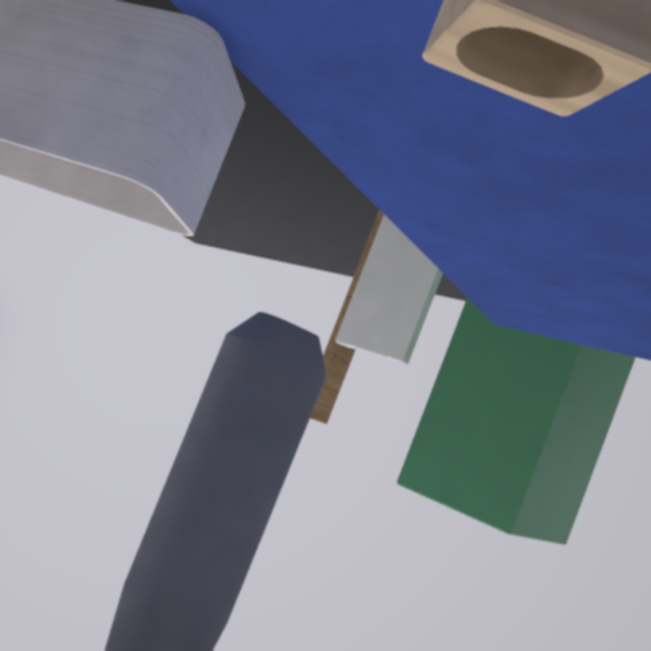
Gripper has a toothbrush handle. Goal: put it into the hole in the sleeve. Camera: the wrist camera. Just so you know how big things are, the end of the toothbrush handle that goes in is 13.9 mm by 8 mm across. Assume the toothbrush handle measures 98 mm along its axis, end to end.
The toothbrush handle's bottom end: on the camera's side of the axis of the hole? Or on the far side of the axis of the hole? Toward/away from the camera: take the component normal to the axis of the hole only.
Camera's side

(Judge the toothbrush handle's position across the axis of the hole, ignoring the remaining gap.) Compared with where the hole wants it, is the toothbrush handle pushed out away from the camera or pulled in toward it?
Pulled in
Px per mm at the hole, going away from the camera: 4.6
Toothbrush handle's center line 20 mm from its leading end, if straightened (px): x=229, y=478

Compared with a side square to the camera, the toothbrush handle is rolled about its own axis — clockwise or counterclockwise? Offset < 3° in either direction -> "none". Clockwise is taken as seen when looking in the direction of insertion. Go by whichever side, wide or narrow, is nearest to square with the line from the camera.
Clockwise
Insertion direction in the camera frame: [0.37, -0.93, 0.03]
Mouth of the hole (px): x=526, y=64
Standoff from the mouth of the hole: 43.6 mm

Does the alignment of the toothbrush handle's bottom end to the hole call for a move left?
No

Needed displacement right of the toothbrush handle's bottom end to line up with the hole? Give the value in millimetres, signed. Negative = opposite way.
15.5

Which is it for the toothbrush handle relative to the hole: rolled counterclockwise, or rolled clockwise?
Clockwise

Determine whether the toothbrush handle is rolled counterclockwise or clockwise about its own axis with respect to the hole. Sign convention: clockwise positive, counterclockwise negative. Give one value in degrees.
20

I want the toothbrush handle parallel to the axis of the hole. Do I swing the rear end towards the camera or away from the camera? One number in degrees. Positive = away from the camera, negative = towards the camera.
0

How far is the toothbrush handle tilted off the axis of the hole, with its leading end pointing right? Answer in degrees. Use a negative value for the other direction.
1

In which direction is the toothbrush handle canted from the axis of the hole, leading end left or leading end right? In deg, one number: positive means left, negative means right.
-1
